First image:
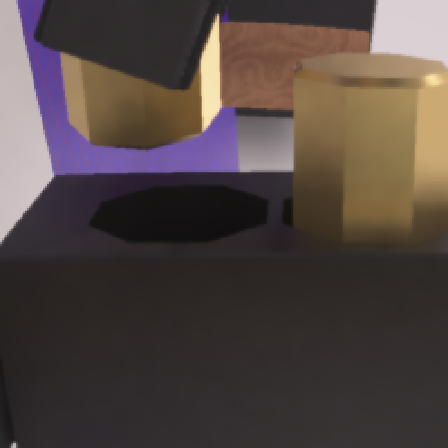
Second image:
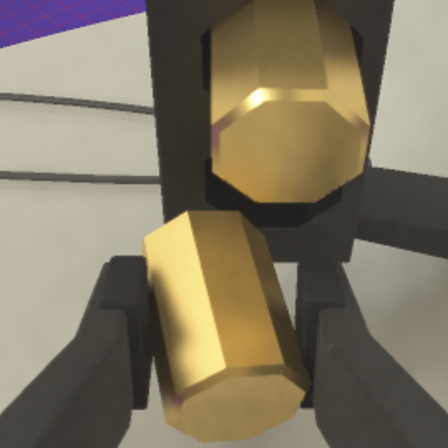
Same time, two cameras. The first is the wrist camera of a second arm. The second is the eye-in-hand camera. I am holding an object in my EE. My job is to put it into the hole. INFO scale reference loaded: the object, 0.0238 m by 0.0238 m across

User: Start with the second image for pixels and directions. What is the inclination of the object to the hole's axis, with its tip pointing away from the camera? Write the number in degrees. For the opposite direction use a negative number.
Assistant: 0.1
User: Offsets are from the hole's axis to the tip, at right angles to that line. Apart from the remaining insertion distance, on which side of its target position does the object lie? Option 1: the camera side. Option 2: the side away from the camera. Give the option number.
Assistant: 2
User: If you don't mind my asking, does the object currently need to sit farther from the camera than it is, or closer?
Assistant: closer
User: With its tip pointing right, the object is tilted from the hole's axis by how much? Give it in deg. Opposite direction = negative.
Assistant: -11.6
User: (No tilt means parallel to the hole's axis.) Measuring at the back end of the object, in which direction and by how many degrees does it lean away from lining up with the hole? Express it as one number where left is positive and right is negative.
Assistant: -11.6°
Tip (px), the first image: (145, 120)
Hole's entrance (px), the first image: (180, 211)
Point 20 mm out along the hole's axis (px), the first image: (175, 85)
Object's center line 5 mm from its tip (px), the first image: (143, 93)
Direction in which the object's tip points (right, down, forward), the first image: [-0.01, 0.77, 0.63]
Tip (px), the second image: (199, 249)
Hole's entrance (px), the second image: (274, 181)
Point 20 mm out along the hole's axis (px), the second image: (279, 260)
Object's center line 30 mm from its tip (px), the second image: (232, 378)
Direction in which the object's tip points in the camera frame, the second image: [-0.20, -0.80, 0.57]
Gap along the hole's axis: 11.3 mm
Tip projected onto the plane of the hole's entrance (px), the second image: (200, 206)
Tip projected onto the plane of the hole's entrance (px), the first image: (148, 184)
